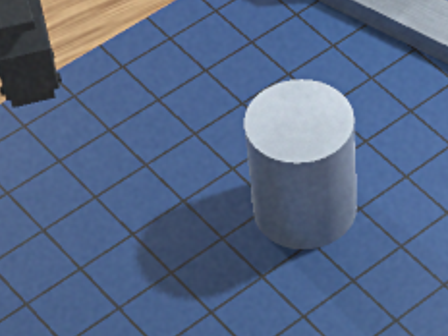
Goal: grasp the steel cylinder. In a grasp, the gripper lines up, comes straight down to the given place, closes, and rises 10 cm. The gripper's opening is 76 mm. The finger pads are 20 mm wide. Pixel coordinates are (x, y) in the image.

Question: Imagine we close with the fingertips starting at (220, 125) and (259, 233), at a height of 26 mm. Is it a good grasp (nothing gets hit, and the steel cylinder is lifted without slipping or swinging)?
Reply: No
